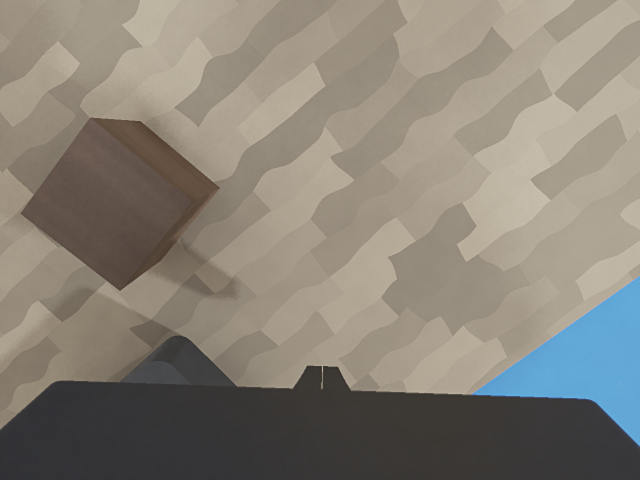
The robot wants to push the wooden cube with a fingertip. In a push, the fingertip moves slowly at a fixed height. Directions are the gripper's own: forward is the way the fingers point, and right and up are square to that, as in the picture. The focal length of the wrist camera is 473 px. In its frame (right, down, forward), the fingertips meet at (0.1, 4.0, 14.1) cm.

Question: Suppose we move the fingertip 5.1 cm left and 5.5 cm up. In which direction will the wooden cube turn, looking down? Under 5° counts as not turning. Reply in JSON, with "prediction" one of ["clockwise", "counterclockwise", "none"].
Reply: {"prediction": "counterclockwise"}

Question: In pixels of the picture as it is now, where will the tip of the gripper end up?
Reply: (139, 182)

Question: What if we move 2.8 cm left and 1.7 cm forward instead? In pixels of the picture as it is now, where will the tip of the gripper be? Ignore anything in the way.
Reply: (237, 346)

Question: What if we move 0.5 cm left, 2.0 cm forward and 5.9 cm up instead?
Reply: (312, 169)

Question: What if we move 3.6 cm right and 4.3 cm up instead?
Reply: (456, 235)
